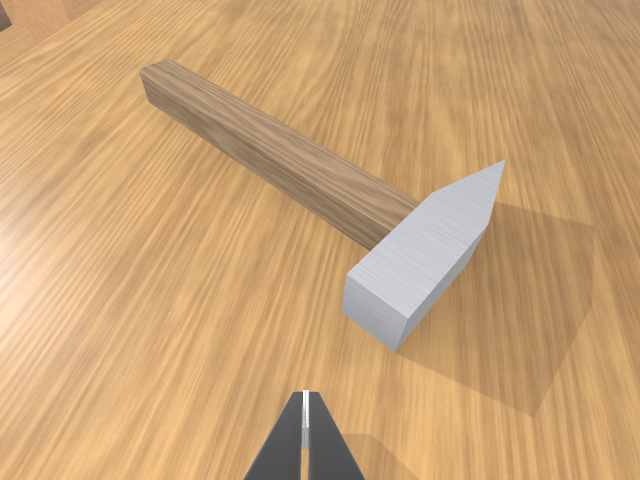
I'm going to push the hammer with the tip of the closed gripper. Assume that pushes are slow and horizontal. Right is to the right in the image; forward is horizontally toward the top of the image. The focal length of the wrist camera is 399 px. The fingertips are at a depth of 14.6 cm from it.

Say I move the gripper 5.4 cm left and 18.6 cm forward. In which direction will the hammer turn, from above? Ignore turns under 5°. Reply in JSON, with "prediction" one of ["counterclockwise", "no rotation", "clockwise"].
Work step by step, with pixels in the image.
The push goes from [305, 399] to [230, 110].
In the image, it goes mostly up.
The center of mass is at [406, 235]. Projected to the push's height, it's at [405, 241].
The push's line passes left of the center of mass.
Pushing up, left of the center of mass, turns it clockwise.
Answer: {"prediction": "clockwise"}
